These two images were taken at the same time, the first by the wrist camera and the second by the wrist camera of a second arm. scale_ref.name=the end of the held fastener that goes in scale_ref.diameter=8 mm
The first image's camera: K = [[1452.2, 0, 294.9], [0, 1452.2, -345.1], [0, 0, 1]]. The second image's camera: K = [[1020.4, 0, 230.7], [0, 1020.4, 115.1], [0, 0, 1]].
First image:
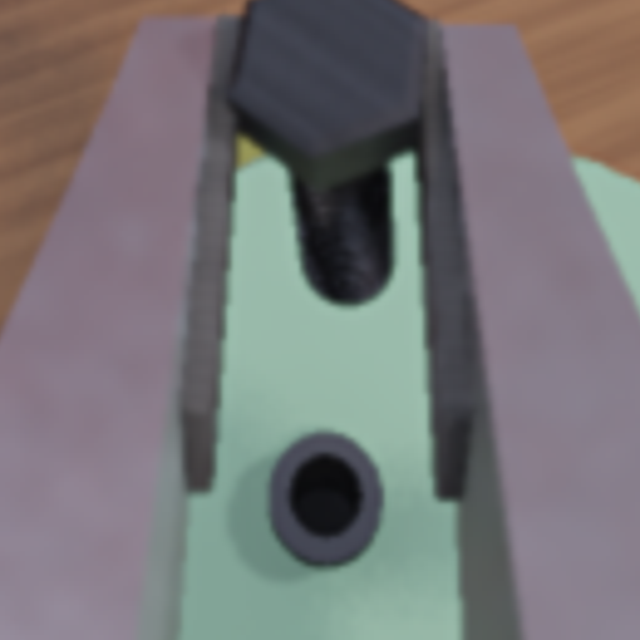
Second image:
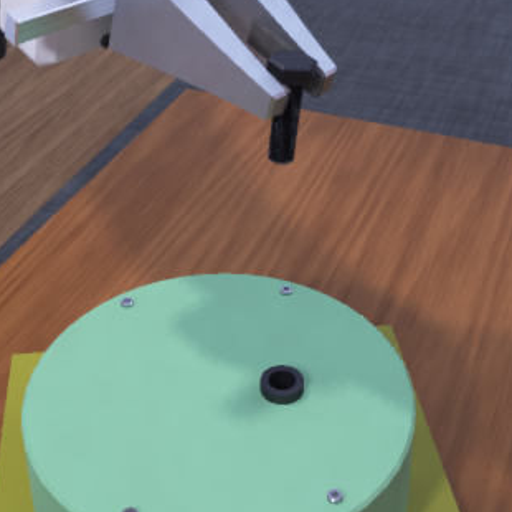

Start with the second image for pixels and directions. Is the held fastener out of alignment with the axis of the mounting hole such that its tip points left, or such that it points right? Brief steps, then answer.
Tip at [280, 158]
30 mm back along its center line: [291, 65]
If it were straight, that would be at [281, 65]
The difference has a component of 10.6 px right
At about 3.59 px/mm, that's 10.6 / 3.59 = 3.0 mm
Its top leans asin(3.0 / 30) = 6° that way, so its tip points left
=> left
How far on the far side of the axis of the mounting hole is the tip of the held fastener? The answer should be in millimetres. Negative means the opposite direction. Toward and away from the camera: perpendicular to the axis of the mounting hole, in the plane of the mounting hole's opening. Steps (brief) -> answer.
Tip at [280, 158], mounting hole at [282, 380]
Gap along the axis ≈ 84.8 mm
Pushed straight in, it lands at [279, 378]
Its miss has a component of 1.3 px farther from the camera
Scale that way ≈ 2.1 px/mm
Offset = 1.3 / 2.1 = 0.6 mm
=> 0.6
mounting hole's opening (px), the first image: [325, 495]
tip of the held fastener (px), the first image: [348, 260]
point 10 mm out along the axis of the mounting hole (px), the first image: [327, 475]
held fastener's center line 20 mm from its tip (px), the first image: [336, 140]
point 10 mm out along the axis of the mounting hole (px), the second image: [282, 356]
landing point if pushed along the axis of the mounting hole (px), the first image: [327, 505]
